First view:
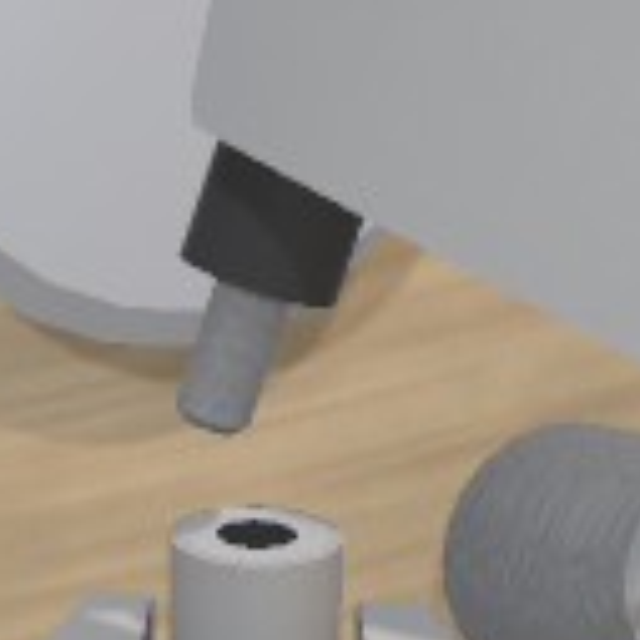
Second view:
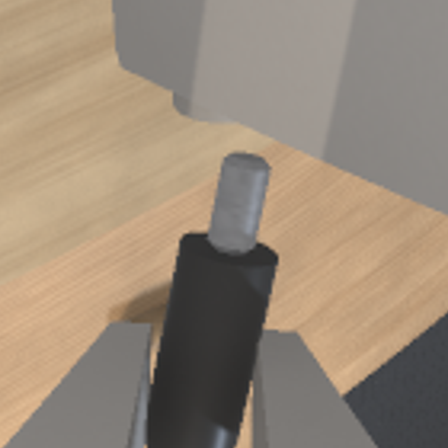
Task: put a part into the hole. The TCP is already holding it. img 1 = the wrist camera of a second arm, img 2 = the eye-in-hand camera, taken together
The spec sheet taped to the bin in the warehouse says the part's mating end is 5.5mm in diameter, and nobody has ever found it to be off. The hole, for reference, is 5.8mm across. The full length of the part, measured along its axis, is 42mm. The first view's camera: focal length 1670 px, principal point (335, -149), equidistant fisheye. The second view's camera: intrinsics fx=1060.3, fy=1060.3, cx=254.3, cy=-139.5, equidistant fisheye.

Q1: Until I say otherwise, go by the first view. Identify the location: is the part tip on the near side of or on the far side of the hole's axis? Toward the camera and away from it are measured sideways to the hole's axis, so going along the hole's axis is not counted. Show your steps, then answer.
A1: The first view: tip at (208, 424), hole at (256, 534)
The second view: tip at (248, 156), hole at (231, 101)
Let g be the gap along the axis, d the offset away from the first view's camera, and s the offset to the right in the first view
s ≈ -3.5 mm
In the first view it looks 7.7 mm out along the axis: 0.93 g + 0.37 d + 0.01 s = 7.7
In the second view it looks 1.6 mm across the axis (right is positive): -0.77 d - 0.64 s = 1.6
Solving: g = 8.0 mm, d = 0.8 mm
Answer: Far side

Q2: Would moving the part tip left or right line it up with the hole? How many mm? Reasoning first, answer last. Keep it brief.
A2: Tip at (208, 424), hole at (256, 534)
Gap along the axis ≈ 8.0 mm
Pushed straight in, it lands at (206, 528)
Its miss has a component of 49.9 px left
Scale that way ≈ 14.13 px/mm
Offset = 49.9 / 14.13 = 3.5 mm
Answer: Right, 3.5 mm

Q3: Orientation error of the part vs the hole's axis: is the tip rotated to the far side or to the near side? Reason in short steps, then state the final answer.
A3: If it were straight, the part would be seen about 72° from end-on
It's seen about 76° from end-on
Its back end leans 76 - 72 = 4° to the far side, so its tip points to the near side
Answer: Near side
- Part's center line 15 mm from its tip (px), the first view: (275, 226)
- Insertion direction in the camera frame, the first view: [-0.03, 1.00, -0.04]
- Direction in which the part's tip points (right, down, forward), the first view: [-0.31, 0.94, -0.10]
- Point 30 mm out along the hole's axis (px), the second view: (240, 337)
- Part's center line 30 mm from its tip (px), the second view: (198, 394)
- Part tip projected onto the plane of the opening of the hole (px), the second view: (246, 90)

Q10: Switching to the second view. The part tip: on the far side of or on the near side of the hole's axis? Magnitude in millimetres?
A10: Far side, 3.3 mm

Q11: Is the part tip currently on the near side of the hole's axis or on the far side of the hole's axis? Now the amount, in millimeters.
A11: Far side, 3.3 mm
